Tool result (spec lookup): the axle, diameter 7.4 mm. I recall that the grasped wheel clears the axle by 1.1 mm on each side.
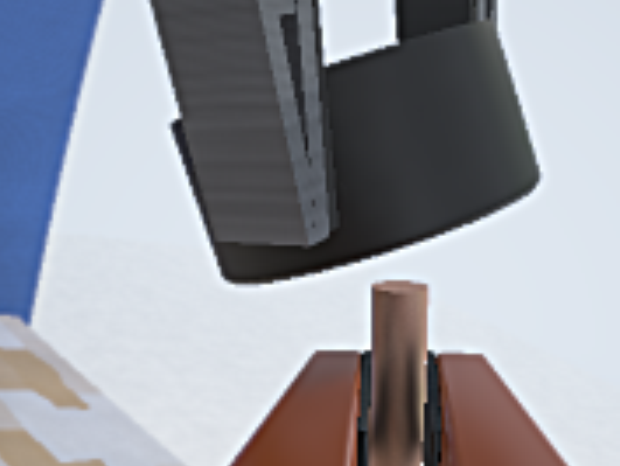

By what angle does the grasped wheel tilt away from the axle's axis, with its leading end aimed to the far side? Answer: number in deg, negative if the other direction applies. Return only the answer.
-1
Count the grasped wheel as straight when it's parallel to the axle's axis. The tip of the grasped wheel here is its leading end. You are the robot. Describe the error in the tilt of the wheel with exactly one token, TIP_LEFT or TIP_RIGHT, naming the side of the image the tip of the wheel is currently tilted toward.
TIP_RIGHT
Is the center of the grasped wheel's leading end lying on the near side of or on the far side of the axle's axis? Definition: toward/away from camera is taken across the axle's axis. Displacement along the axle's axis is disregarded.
near side
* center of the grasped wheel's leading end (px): [382, 228]
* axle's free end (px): [400, 286]
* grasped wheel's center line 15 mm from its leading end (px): [345, 113]
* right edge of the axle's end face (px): [428, 286]
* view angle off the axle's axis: 78°
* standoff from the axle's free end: 8 mm
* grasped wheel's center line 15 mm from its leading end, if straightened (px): [384, 108]
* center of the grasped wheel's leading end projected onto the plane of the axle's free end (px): [381, 291]
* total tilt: 19°
